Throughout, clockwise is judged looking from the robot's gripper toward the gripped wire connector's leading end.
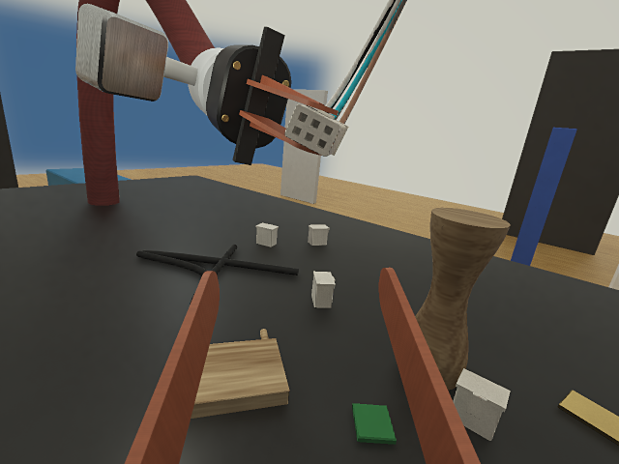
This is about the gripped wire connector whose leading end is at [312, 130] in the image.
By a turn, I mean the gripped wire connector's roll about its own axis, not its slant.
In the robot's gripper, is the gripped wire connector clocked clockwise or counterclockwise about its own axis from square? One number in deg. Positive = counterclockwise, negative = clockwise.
7.2
